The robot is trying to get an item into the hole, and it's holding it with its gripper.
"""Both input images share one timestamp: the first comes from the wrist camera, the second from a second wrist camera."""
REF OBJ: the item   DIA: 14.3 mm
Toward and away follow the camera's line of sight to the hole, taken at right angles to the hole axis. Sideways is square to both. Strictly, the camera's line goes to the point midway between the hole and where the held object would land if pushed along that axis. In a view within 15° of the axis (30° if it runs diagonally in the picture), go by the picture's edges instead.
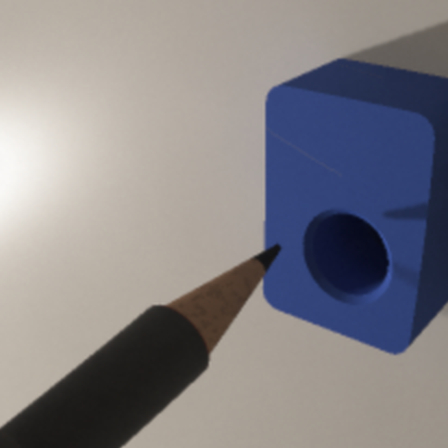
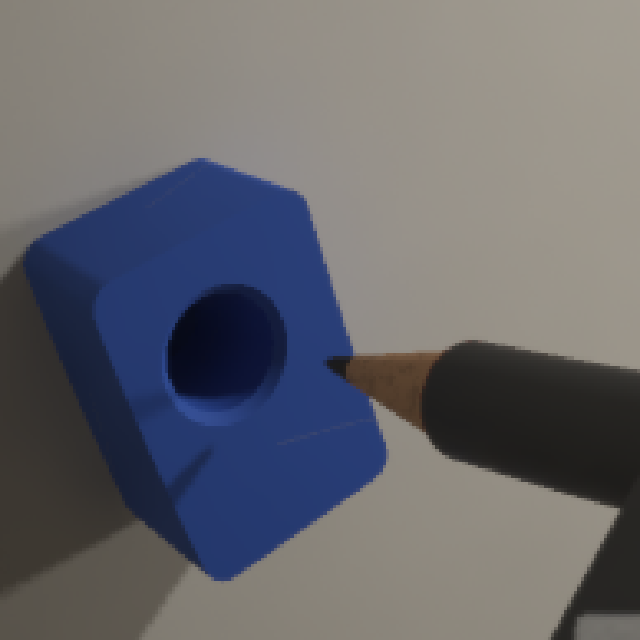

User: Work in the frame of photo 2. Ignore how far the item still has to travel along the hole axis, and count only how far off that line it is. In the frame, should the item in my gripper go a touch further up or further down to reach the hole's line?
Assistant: down

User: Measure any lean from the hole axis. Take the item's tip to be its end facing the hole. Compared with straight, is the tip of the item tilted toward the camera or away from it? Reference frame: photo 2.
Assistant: The tip is tilted 7° away from the camera.

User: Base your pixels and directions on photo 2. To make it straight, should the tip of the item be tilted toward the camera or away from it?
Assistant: The tip should be tilted 7° toward the camera.

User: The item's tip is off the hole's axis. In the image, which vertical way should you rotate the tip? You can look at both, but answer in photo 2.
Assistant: Up

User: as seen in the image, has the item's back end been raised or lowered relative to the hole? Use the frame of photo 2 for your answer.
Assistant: it's been raised.

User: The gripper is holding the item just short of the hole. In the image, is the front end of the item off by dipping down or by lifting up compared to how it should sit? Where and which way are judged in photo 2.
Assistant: down

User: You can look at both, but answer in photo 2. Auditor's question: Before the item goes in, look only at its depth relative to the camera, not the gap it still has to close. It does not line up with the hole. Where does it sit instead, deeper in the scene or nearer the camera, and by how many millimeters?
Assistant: Deeper in the scene, 8.6 mm
